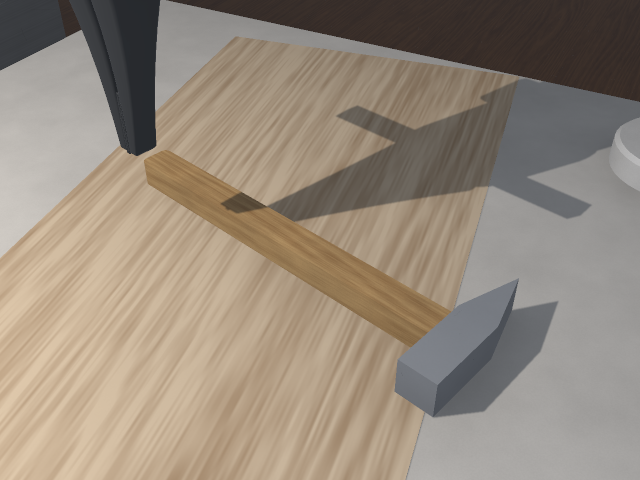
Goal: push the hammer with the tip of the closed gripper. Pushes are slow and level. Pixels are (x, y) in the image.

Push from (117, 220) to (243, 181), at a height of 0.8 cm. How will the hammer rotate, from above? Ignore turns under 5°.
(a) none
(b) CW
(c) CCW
b
